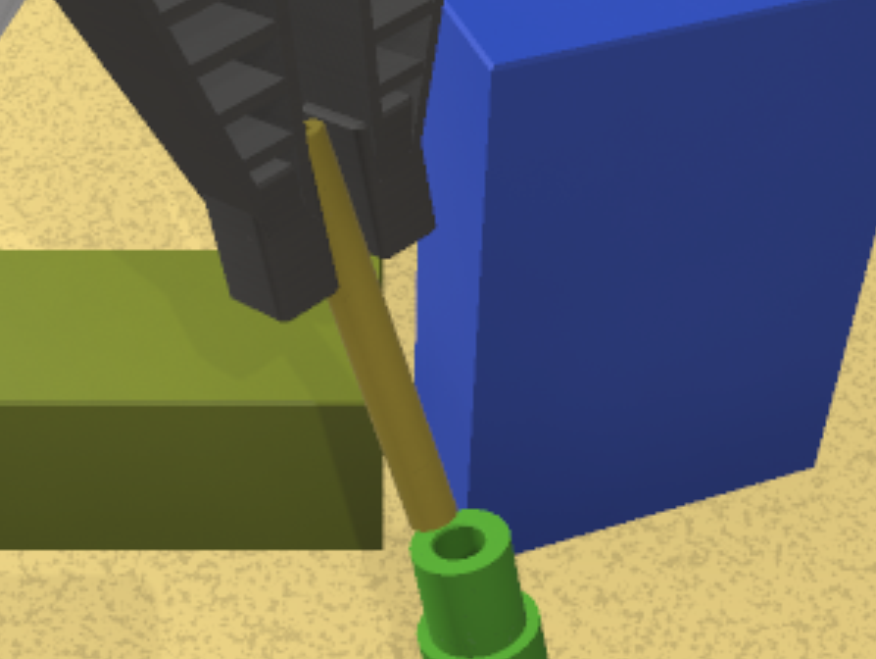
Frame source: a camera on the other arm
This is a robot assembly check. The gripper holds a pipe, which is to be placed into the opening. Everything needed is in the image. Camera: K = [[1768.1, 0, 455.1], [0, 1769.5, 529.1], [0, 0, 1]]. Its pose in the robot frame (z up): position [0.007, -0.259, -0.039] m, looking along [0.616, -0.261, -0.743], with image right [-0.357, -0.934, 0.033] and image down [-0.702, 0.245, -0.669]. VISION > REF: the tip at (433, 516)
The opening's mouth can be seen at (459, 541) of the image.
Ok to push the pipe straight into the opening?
No. Tilt the pipe's rear end 5.6 deg to the right and 6.4 deg nearer to the camera, pivoting on its tip. Shift the pipe 2.9 mm to the right and 1.1 mm nearer to the camera. Then push it straight in.
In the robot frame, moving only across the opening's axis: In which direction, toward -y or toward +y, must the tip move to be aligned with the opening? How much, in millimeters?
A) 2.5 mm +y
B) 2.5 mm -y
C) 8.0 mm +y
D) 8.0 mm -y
B
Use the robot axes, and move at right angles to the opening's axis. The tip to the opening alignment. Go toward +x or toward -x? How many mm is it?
-x, 1.6 mm
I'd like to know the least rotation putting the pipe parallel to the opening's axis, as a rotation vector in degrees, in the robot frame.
[4, -7, 0]
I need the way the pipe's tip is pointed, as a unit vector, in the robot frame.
[-0.35, -0.20, -0.92]
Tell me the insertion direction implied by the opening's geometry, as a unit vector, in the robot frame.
[-0.23, -0.13, -0.96]
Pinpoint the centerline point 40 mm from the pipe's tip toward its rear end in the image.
(346, 270)
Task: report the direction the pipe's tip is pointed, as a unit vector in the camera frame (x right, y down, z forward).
[0.28, 0.81, 0.52]
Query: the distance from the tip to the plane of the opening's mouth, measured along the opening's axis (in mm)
4.5 mm
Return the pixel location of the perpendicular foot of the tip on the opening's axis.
(454, 517)
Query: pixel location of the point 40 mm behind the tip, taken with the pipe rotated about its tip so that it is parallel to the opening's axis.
(377, 277)
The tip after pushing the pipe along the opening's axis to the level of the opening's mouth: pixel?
(439, 540)
